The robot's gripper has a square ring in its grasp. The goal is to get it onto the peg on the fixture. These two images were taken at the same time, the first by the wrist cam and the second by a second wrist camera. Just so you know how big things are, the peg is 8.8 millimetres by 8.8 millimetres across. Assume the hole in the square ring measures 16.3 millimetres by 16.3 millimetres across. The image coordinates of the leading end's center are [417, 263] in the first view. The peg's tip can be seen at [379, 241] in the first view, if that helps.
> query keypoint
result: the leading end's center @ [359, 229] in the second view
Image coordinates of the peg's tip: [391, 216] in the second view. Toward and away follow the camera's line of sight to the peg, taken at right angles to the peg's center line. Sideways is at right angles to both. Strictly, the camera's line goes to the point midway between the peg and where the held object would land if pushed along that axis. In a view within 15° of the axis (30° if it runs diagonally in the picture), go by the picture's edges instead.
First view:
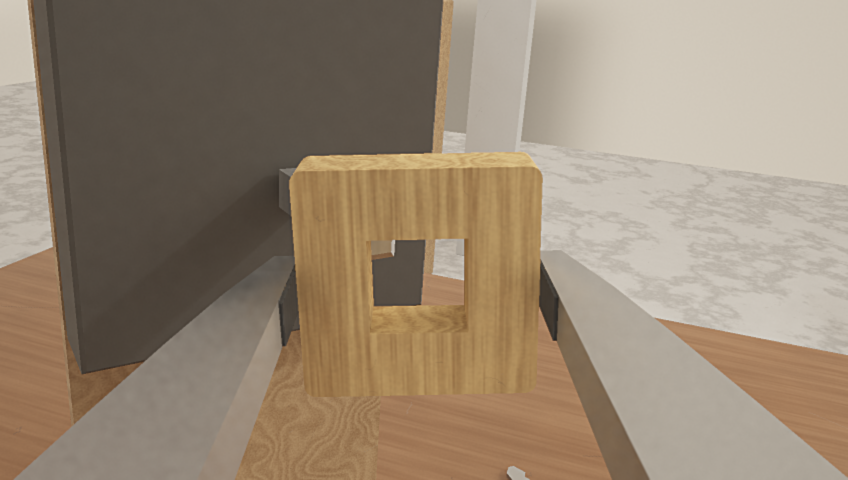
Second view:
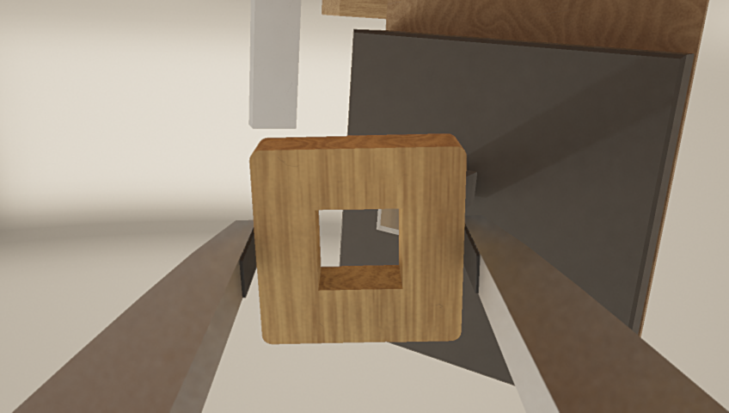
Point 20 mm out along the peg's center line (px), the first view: [438, 279]
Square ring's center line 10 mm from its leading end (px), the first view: [418, 283]
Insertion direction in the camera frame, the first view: [-0.53, -0.32, 0.79]
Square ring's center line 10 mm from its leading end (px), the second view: [359, 247]
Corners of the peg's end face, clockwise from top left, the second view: [381, 202], [402, 207], [400, 230], [380, 225]
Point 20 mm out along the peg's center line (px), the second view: [342, 239]
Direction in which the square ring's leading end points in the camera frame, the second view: [0.00, -0.31, 0.95]
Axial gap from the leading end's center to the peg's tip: 12.4 mm
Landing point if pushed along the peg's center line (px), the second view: [388, 215]
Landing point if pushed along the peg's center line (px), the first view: [383, 240]
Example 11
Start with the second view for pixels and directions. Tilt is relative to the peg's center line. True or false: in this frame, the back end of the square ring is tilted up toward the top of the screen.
False
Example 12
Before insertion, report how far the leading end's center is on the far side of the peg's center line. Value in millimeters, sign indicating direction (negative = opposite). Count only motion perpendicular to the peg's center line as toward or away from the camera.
0.6
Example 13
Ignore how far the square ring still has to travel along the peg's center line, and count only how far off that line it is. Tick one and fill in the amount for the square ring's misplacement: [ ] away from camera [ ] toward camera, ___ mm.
Away from camera, 0.6 mm
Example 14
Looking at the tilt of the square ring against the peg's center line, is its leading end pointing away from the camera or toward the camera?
Away
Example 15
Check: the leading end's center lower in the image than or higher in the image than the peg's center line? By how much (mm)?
Higher, 0.4 mm
